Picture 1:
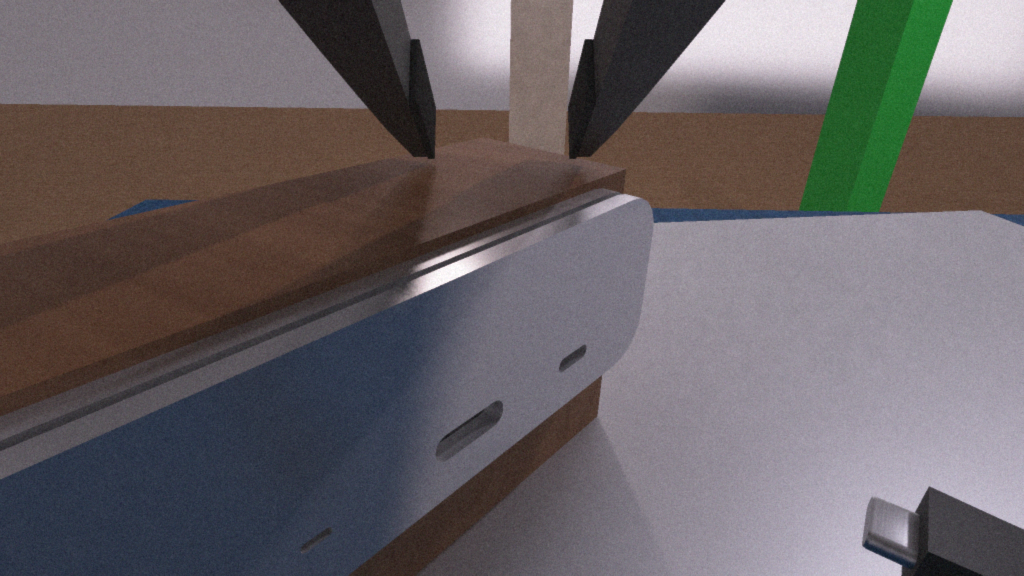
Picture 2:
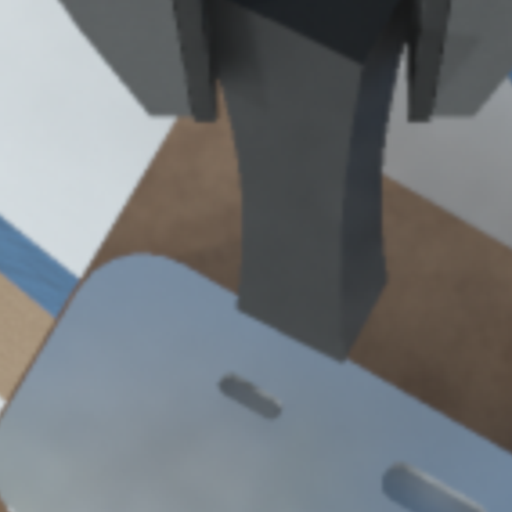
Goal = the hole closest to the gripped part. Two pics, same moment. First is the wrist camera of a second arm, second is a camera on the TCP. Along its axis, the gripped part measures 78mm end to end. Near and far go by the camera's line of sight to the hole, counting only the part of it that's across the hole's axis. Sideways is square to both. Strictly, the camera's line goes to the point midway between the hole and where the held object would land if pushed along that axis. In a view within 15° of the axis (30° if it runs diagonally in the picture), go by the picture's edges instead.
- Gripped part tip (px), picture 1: (867, 520)
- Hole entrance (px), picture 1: (573, 358)
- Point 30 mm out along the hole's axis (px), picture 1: (707, 425)
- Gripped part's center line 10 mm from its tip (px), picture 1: (950, 556)
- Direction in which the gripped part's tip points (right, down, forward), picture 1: [-0.81, -0.28, 0.51]
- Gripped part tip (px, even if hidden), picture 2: (312, 311)
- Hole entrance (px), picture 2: (250, 396)
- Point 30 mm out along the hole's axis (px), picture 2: (269, 352)
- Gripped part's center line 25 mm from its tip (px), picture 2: (312, 234)
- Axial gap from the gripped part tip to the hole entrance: 56.1 mm
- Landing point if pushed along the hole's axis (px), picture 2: (266, 402)
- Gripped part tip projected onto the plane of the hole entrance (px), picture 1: (566, 364)
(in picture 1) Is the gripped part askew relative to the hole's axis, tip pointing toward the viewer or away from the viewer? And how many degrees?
Toward, 5.9°
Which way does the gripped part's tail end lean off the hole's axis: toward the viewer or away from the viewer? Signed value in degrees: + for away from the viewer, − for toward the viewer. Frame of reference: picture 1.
+5.9
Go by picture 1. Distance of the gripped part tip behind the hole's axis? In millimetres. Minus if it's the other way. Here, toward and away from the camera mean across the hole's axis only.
-1.6
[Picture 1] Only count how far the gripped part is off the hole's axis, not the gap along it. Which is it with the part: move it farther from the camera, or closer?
Move it farther from the camera, 1.6 mm.
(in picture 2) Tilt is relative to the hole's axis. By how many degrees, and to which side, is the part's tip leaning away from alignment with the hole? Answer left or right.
6.6 degrees, right
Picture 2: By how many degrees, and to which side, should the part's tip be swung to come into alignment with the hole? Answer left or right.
6.6 degrees, left
